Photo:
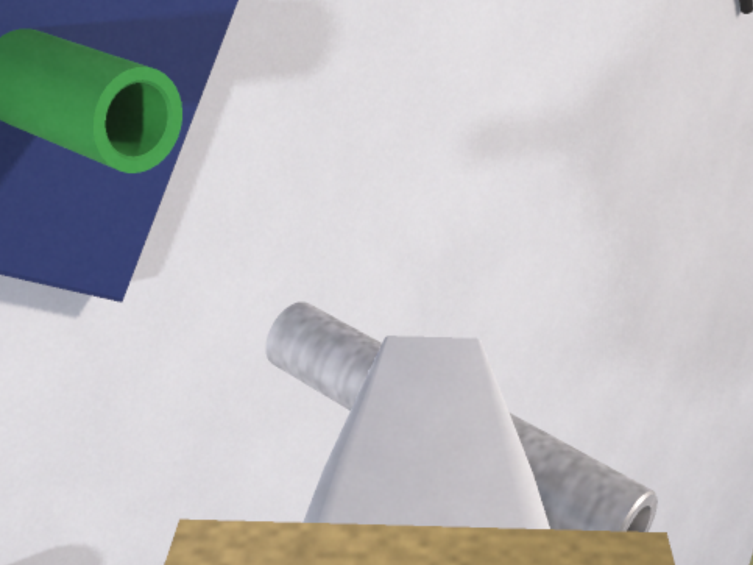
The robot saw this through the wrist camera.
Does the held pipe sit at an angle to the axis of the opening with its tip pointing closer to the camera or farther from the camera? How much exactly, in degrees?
2° closer
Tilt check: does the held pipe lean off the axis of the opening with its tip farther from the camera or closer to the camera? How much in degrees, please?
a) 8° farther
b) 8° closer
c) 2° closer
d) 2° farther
c
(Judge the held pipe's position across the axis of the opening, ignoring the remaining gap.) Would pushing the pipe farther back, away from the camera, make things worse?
Yes
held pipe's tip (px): (291, 334)
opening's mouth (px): (139, 120)
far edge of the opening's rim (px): (165, 134)
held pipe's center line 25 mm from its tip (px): (422, 408)
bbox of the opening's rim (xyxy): [107, 83, 169, 157]
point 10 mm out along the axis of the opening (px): (184, 137)
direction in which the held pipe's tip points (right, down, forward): [-0.77, -0.38, 0.51]
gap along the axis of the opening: 24.8 mm
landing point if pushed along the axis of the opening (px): (182, 281)
